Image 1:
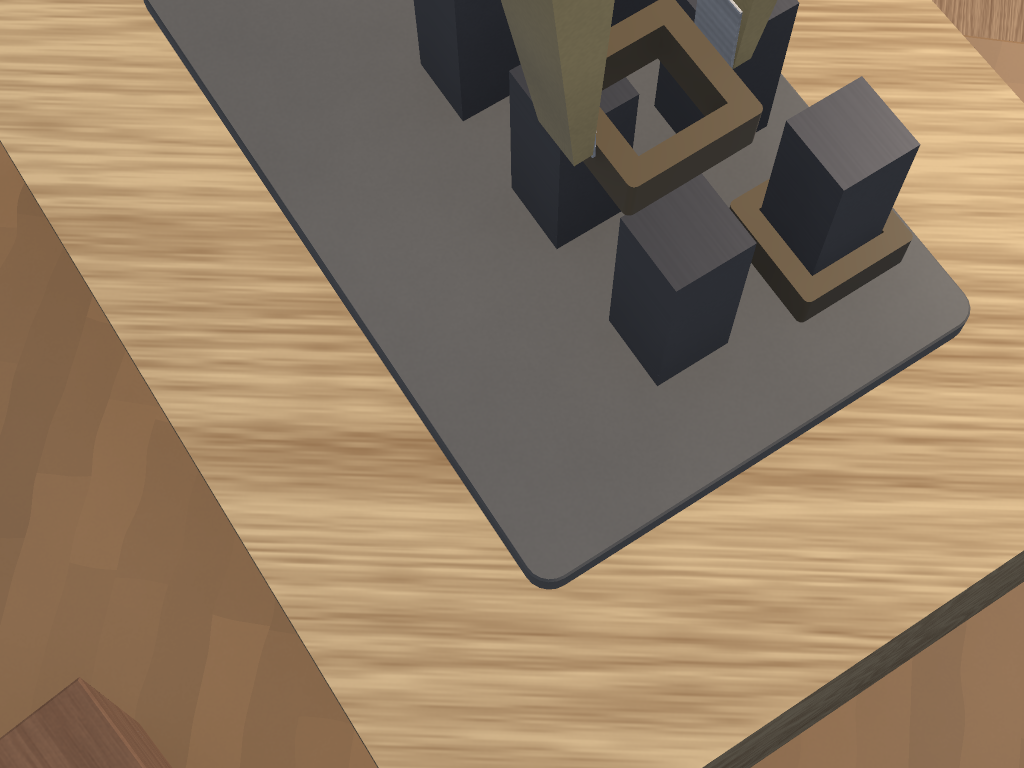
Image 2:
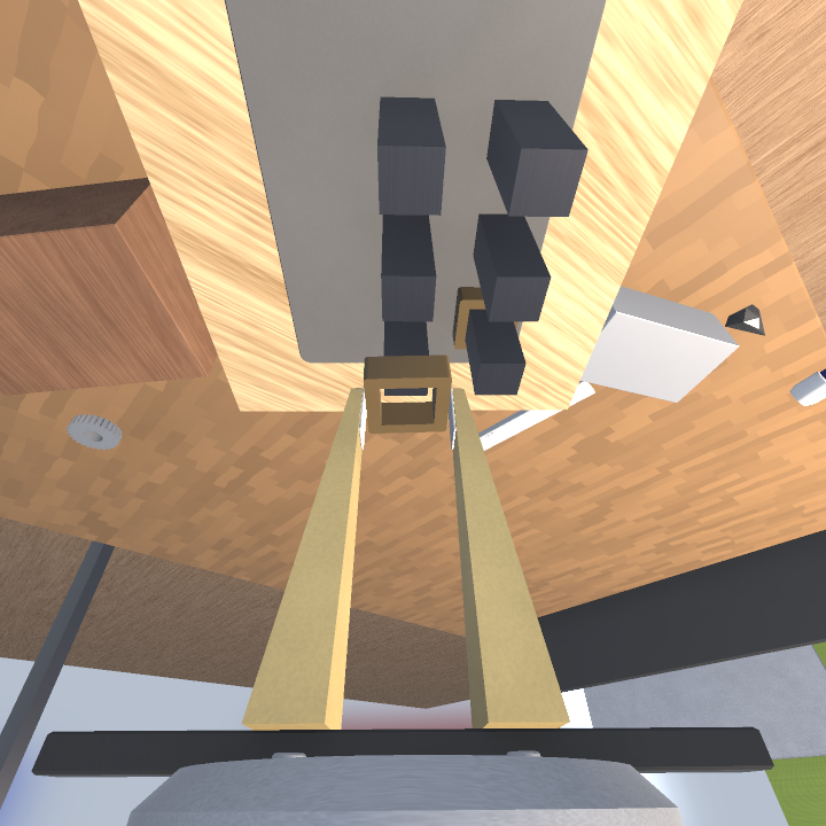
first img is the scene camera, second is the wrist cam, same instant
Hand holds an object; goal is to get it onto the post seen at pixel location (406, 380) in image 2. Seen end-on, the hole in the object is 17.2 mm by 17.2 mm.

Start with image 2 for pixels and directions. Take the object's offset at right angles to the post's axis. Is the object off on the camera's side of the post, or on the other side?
the camera's side

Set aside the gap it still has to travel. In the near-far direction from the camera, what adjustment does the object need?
Move it farther from the camera.
